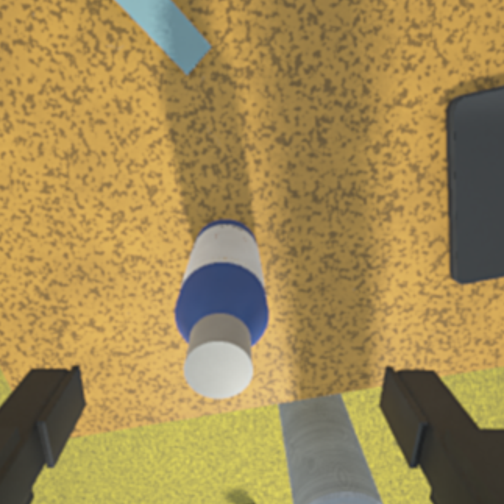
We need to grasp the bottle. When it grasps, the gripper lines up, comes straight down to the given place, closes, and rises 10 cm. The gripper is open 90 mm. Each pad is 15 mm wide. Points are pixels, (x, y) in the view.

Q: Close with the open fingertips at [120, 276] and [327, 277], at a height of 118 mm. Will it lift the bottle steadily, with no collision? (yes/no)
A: no
